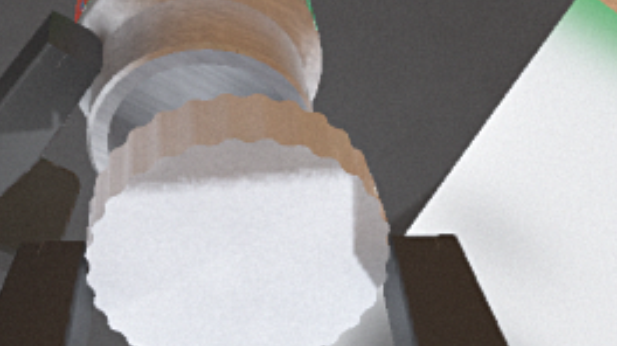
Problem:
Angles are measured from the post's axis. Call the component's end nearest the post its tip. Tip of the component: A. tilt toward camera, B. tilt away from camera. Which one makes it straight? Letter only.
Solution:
A

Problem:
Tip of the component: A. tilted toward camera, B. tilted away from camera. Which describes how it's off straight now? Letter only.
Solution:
B

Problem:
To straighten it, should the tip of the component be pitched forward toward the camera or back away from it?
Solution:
The tip should be pitched forward toward the camera.

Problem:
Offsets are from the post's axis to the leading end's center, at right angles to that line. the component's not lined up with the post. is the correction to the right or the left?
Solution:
to the left

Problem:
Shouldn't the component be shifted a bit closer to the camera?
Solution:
Yes

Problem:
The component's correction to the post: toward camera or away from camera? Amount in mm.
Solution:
Toward camera, 1.9 mm.
